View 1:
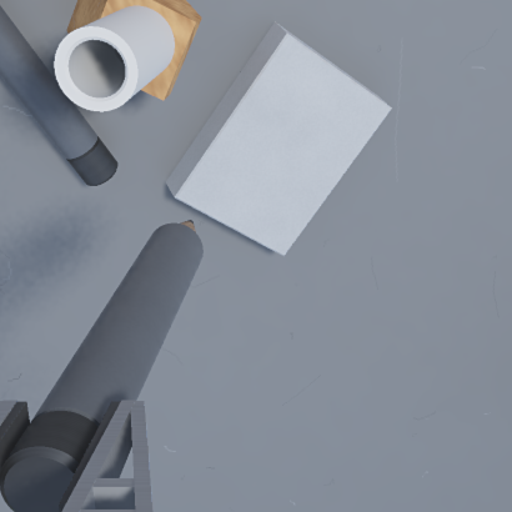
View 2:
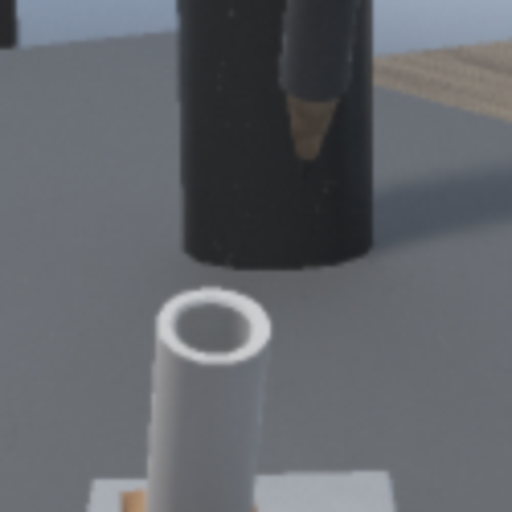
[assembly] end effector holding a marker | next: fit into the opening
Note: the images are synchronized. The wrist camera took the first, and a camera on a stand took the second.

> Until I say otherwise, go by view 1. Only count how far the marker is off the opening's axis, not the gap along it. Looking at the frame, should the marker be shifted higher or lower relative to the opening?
Higher

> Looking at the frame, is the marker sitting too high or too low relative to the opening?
Too low

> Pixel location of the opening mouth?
(96, 69)

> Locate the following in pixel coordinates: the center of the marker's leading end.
(190, 222)

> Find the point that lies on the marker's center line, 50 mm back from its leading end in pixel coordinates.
(149, 297)

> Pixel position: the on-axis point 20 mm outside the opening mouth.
(73, 84)

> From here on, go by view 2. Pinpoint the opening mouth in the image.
(213, 325)

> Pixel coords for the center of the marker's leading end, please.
(304, 176)

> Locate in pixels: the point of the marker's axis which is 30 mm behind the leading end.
(318, 37)

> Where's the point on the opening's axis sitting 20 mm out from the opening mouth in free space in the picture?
(221, 232)

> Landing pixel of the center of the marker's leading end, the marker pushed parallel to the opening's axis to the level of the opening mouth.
(302, 194)

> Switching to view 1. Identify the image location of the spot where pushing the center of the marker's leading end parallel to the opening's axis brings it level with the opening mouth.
(193, 217)

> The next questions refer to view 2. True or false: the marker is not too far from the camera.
False

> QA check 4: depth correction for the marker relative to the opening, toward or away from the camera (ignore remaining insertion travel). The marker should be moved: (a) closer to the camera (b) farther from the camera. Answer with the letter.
a
